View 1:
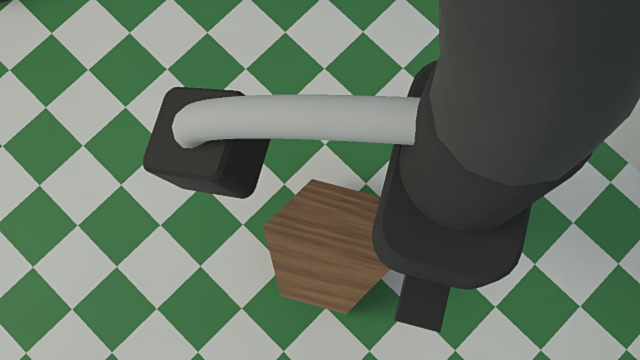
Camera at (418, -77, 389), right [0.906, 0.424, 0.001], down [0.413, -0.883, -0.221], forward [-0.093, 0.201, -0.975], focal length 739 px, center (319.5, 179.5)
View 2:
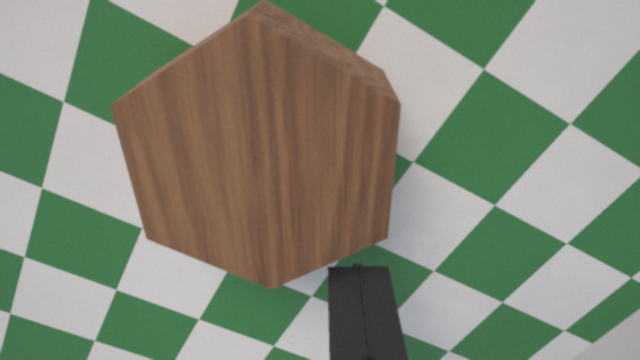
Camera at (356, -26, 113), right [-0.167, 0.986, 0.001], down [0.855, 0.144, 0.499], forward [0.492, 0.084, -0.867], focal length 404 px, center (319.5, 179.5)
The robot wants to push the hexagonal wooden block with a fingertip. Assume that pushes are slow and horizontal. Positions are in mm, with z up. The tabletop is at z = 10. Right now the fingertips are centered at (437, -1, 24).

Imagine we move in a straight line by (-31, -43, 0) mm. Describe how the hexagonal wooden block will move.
It slides, and turns clockwise by about 40° (seen from above).
